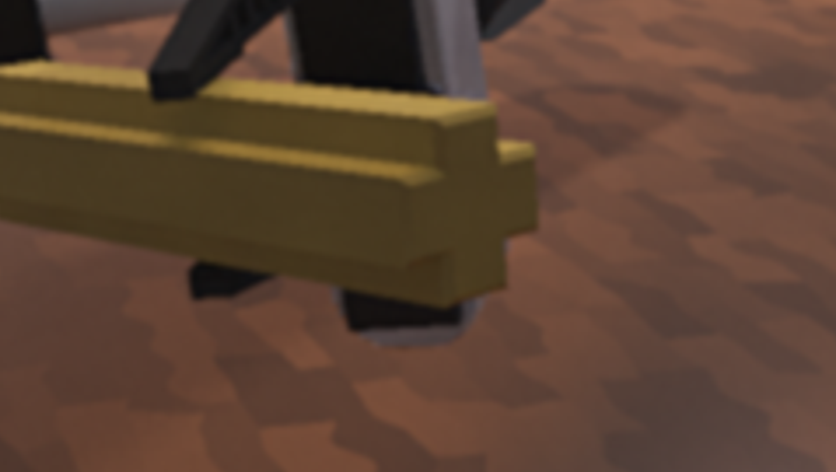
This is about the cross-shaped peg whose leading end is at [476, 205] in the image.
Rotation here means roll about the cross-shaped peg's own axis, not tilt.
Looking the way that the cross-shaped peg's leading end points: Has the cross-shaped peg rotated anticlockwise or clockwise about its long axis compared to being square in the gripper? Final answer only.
Anticlockwise

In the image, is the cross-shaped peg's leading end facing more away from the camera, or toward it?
Toward

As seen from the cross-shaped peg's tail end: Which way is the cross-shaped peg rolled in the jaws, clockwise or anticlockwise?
Anticlockwise
